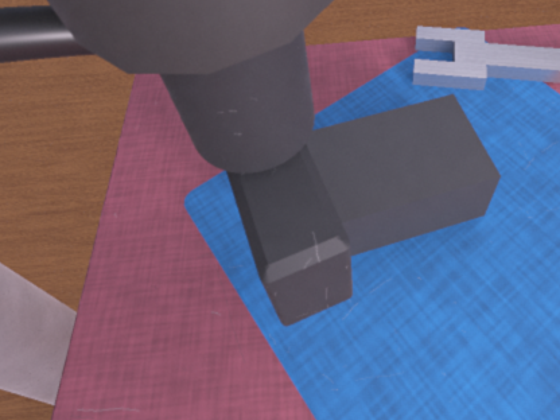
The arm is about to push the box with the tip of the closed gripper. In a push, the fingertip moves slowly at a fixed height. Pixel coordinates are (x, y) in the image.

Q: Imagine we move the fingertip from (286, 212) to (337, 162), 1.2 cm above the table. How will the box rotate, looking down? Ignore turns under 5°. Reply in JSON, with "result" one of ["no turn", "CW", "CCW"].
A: {"result": "CW"}
